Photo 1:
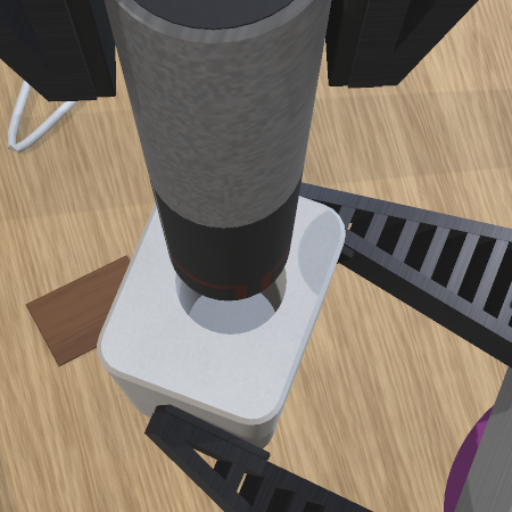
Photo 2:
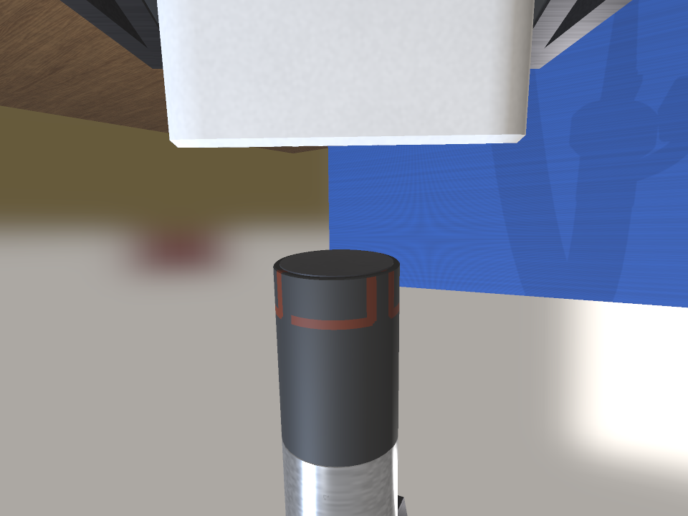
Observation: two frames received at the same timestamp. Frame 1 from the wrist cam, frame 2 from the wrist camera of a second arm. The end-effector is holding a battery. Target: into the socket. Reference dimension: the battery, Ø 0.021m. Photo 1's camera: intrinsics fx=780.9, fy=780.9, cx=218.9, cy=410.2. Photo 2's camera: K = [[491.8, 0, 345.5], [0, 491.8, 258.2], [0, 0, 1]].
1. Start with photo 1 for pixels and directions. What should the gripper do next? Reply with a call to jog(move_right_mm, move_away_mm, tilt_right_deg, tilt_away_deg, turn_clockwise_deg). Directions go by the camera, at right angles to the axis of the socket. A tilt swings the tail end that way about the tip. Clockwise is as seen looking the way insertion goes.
jog(0.1, -0.3, 0, 0, 0)
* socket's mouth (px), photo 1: [230, 280]
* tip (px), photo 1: [228, 242]
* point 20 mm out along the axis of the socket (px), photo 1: [229, 241]
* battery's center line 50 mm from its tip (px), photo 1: [221, 68]
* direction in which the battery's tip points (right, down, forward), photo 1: [0.03, 0.16, 0.99]
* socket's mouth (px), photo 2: [336, 145]
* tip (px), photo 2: [336, 261]
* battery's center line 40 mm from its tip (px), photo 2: [340, 471]
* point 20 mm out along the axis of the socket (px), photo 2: [338, 268]
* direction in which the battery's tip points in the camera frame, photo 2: [-0.02, -0.97, -0.23]
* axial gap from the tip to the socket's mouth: 19 mm
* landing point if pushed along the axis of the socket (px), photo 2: [334, 145]
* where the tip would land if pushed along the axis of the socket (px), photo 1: [230, 278]
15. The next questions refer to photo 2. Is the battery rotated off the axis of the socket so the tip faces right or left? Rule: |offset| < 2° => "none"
none
